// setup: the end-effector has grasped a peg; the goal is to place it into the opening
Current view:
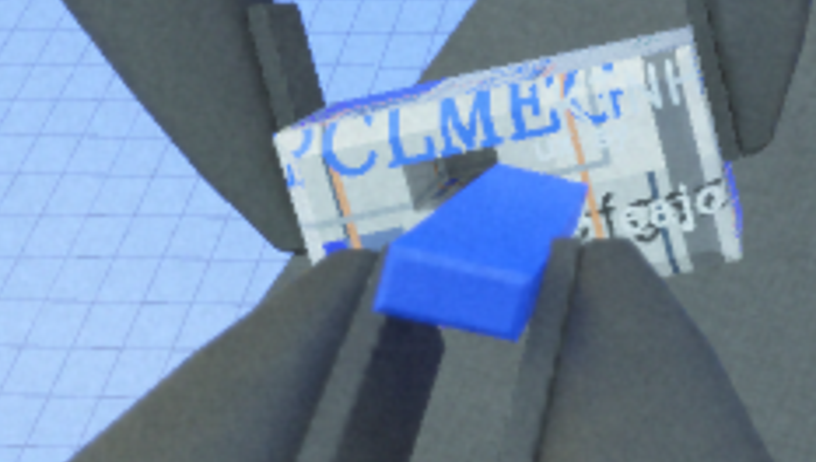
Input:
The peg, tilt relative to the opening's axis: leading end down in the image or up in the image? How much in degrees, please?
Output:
down, 6°
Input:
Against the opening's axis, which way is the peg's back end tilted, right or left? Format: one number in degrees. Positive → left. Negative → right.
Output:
-3
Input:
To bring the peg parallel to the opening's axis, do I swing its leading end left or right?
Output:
right
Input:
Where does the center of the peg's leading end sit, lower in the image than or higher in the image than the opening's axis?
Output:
higher
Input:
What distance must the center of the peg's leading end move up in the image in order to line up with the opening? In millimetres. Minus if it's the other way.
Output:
-1.2
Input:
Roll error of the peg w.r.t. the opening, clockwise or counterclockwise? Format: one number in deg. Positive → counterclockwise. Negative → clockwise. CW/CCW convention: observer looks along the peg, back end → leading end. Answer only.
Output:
-27
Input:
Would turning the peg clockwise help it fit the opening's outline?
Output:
No.
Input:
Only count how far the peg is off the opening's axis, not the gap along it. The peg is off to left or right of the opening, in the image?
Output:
Right
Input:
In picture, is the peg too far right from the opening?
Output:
Yes
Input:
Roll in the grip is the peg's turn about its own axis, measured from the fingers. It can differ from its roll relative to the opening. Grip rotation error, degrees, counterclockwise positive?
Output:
-17°
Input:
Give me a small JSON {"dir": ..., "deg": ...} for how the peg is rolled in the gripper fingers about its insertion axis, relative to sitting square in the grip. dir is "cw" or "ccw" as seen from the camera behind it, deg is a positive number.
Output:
{"dir": "cw", "deg": 17}
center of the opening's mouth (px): (455, 179)
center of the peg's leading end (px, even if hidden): (539, 194)
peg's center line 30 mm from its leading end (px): (482, 261)
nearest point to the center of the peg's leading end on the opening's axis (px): (424, 211)
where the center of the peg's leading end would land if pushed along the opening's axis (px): (559, 163)
